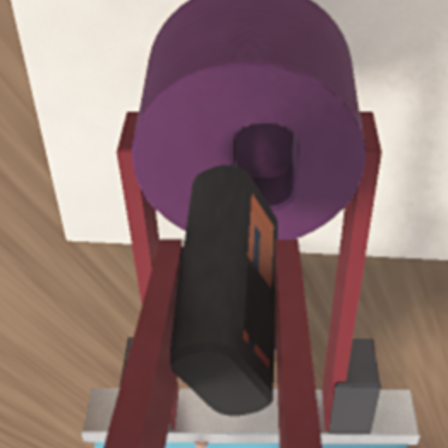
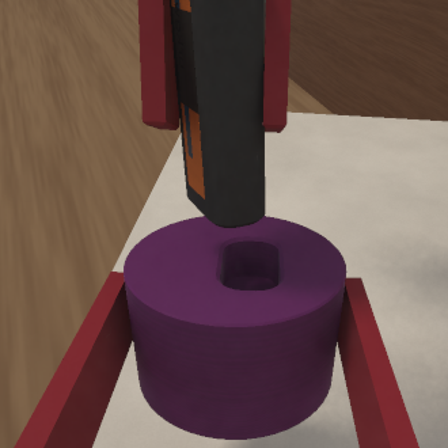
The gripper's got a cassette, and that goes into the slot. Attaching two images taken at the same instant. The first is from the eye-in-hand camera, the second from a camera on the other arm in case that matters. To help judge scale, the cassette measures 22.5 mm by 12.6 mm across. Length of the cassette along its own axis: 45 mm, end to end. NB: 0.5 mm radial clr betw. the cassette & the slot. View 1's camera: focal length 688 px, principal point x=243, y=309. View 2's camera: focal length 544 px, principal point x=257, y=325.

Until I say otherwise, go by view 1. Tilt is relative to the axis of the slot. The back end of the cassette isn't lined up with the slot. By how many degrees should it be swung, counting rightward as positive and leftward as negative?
+2.0°
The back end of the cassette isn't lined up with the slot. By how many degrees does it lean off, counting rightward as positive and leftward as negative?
-2.0°
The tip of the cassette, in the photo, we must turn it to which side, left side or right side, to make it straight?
left
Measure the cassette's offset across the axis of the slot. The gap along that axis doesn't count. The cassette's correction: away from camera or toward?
Away from the camera.
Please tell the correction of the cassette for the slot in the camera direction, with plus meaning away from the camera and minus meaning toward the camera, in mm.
+1.4 mm
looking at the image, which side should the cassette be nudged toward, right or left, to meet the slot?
right
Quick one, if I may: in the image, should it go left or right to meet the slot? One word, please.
right
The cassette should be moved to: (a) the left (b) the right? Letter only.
b
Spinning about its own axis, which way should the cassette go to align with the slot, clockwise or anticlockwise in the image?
It should go clockwise.
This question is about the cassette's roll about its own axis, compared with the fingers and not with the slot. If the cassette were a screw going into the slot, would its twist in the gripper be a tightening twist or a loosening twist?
It would be a loosening twist of 26.4 degrees.
